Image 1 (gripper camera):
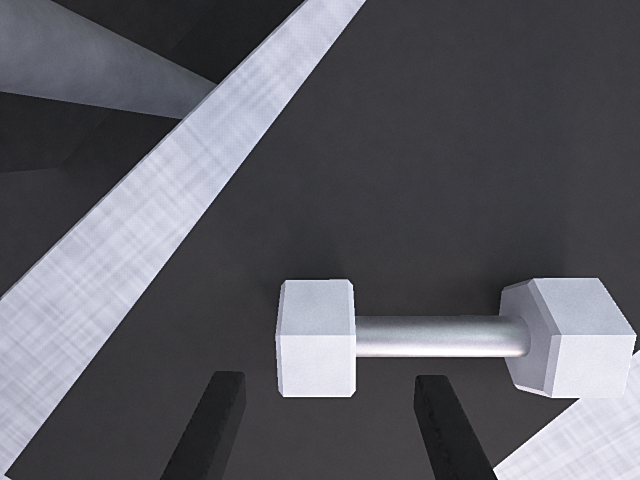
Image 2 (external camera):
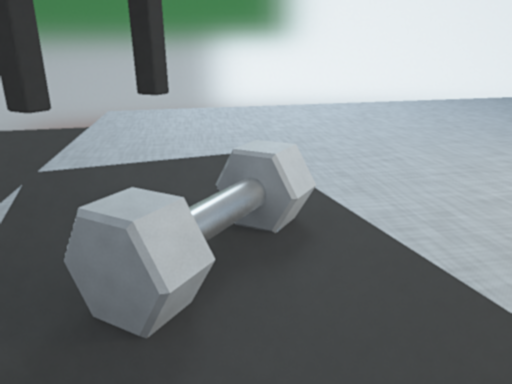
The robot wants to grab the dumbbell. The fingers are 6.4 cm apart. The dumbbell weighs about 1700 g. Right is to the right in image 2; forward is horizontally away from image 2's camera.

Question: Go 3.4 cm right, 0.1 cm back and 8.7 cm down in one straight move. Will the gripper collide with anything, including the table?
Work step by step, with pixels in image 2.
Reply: Path of the gripper's tip: (100, 101) to (179, 254)
Height above the table: 11.2 cm to 2.5 cm
After 5.3 cm, a finger hits the dumbbell at (86, 210).
Answer: Yes
